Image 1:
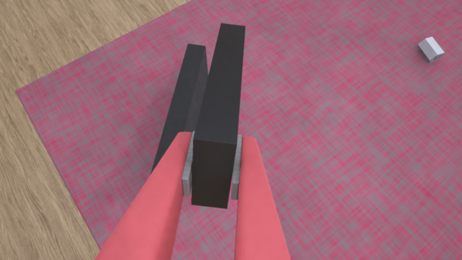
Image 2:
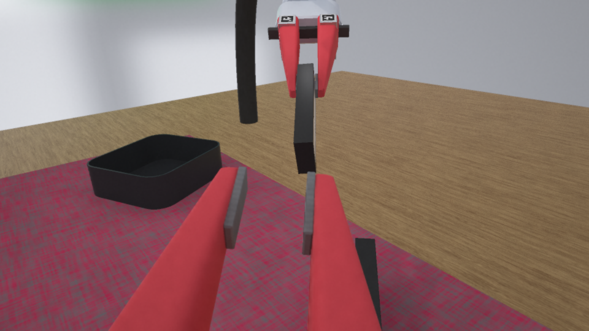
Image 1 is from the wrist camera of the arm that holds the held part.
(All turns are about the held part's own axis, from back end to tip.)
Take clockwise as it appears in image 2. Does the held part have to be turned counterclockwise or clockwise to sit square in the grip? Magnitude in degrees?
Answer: 3 degrees clockwise

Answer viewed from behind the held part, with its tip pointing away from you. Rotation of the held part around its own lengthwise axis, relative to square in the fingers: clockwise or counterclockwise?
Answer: Clockwise
